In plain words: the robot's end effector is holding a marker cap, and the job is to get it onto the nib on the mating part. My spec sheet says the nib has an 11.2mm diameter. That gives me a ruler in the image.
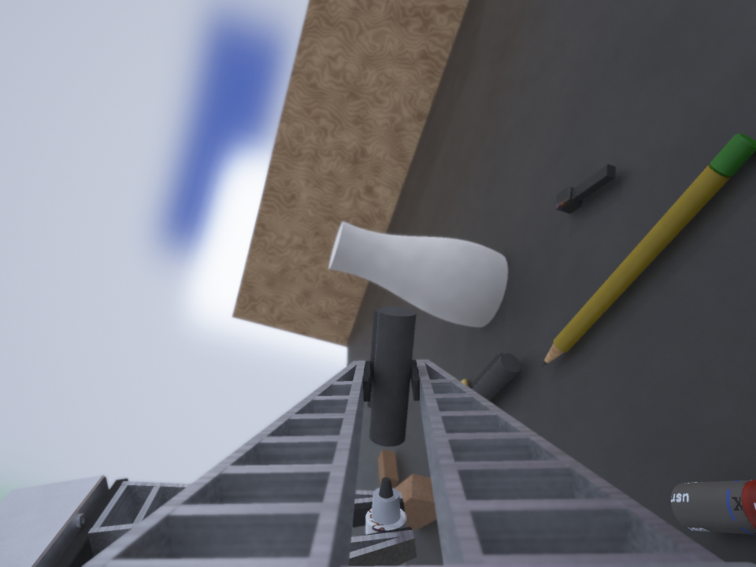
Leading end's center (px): (387, 437)
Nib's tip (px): (386, 479)
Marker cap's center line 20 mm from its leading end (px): (391, 388)
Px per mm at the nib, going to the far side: 1.4
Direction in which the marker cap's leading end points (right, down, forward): [-0.07, 0.98, 0.19]
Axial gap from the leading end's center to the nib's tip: 15.0 mm
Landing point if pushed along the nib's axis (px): (386, 474)
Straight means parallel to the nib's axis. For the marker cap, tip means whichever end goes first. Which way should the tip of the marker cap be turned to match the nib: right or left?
Right
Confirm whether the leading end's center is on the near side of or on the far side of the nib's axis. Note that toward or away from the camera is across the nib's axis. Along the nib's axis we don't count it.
Far side
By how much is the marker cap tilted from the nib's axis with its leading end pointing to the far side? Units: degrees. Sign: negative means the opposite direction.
1
